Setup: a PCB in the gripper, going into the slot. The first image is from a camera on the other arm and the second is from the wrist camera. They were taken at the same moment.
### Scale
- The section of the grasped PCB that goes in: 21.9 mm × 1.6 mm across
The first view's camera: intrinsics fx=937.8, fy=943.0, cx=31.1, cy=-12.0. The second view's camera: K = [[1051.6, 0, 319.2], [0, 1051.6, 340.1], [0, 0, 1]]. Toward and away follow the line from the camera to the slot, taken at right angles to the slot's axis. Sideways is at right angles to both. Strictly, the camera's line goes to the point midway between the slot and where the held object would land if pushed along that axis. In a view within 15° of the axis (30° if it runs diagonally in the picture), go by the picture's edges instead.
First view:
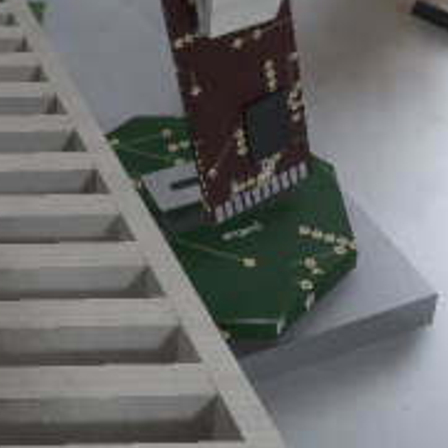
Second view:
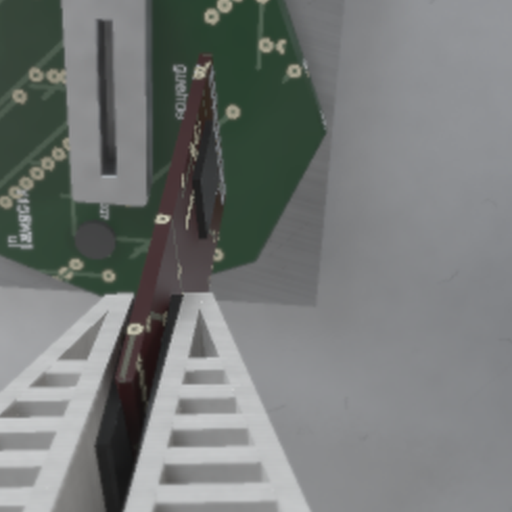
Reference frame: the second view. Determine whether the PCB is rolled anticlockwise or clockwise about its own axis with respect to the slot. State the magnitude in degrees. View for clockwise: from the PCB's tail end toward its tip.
anticlockwise, 6°
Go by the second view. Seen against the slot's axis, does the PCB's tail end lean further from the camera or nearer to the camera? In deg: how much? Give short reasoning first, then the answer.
If it were straight, the PCB would be seen about 23° from end-on
It's seen about 32° from end-on
Its tail end leans 32 - 23 = 9° further from the camera, so its tip points nearer to the camera
=> further, 9°
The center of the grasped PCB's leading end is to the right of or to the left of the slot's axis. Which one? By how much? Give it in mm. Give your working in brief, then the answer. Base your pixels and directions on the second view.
Tip at (213, 128), slot at (106, 101)
Gap along the axis ≈ 6.2 mm
Pushed straight in, it lands at (216, 111)
Its miss has a component of 108.1 px to the right
Scale that way ≈ 7.4 px/mm
Offset = 108.1 / 7.4 = 14.6 mm
=> right, 14.6 mm
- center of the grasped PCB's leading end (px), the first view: (260, 198)
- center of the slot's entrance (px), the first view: (222, 173)
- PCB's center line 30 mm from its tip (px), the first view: (238, 67)
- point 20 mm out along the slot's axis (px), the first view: (224, 91)
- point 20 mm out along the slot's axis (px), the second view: (80, 161)
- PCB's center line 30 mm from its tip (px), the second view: (182, 269)
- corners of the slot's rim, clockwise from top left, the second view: (96, 20), (111, 21), (115, 176), (102, 175)
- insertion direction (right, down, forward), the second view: [-0.01, -0.55, 0.83]
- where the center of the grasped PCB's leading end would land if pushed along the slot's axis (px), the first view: (259, 223)
